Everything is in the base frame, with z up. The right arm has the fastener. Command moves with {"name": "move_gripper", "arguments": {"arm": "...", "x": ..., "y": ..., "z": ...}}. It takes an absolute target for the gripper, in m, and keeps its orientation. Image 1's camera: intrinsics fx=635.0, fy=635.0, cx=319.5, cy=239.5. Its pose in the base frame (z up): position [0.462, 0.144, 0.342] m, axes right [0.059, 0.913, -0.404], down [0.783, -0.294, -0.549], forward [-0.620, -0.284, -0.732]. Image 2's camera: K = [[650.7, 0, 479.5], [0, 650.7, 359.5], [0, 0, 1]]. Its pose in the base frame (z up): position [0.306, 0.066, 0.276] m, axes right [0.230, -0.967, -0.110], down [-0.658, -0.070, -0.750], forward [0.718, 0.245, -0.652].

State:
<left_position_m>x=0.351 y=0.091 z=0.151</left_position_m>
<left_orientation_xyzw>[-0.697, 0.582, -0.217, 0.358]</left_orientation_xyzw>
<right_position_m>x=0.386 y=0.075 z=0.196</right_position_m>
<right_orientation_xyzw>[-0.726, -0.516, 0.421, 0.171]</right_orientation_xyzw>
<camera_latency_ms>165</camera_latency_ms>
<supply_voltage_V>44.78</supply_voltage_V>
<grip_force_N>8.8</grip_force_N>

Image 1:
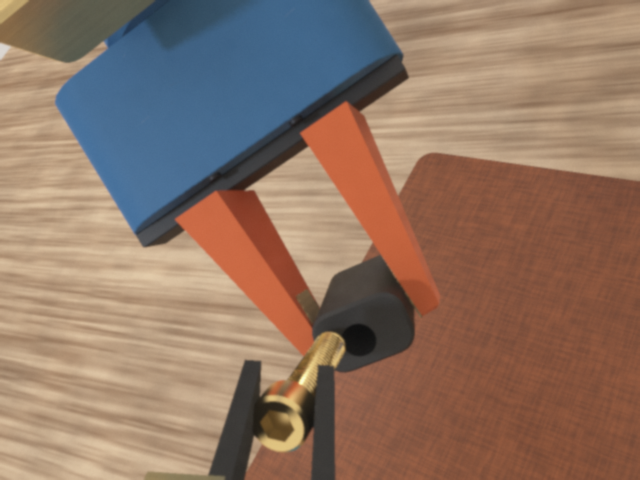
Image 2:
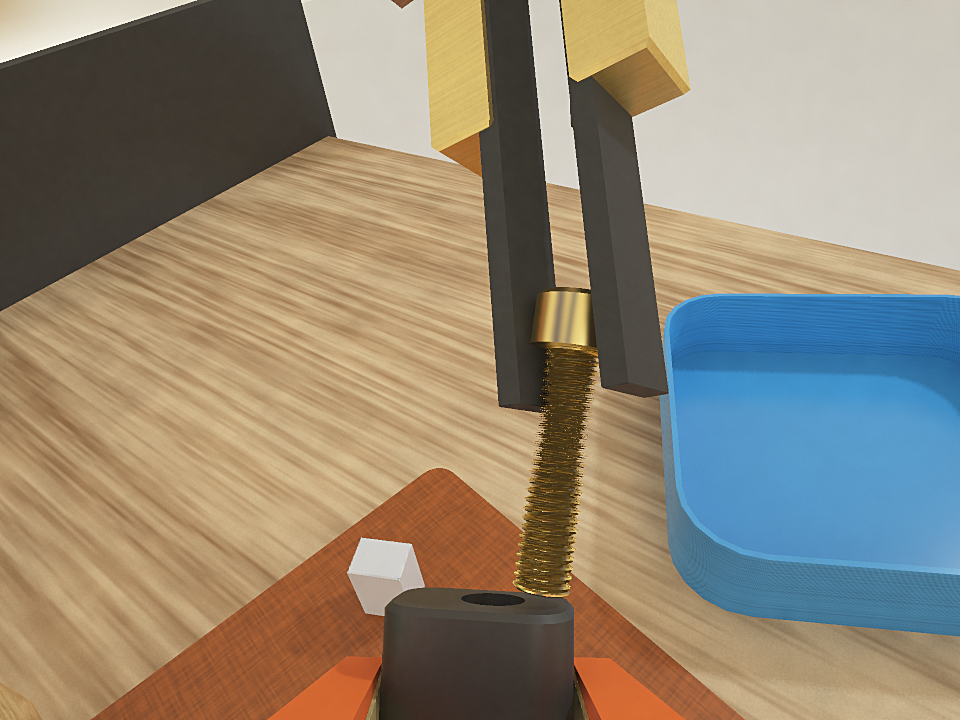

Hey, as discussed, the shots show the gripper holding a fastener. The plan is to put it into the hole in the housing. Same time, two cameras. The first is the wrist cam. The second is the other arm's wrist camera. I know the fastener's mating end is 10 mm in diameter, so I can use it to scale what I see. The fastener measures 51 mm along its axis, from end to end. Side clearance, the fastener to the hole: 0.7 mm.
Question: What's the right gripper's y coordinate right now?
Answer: 0.075

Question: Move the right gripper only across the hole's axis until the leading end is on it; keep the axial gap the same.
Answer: {"name": "move_gripper", "arguments": {"arm": "right", "x": 0.387, "y": 0.084, "z": 0.194}}
